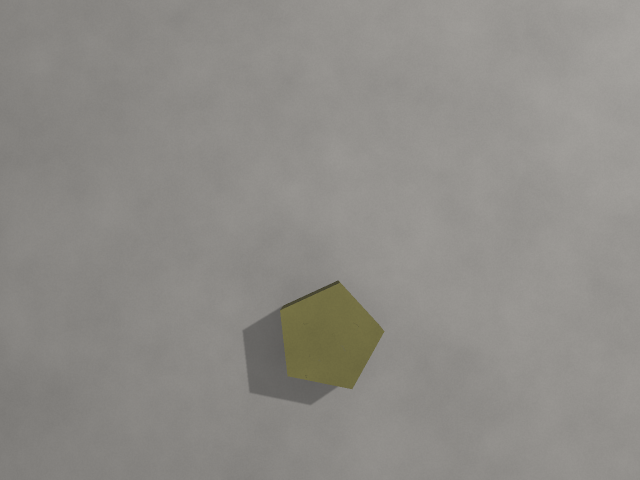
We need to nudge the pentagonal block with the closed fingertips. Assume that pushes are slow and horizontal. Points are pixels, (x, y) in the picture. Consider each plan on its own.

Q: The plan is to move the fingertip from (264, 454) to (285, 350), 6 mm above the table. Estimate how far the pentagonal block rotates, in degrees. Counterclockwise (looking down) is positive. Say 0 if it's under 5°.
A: -14

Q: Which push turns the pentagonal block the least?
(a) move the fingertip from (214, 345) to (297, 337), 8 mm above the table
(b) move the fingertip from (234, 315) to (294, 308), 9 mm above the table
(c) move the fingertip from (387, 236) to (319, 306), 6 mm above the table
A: (a)

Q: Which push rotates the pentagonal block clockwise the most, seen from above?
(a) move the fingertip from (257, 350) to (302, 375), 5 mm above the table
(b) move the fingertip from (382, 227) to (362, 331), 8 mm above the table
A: (b)
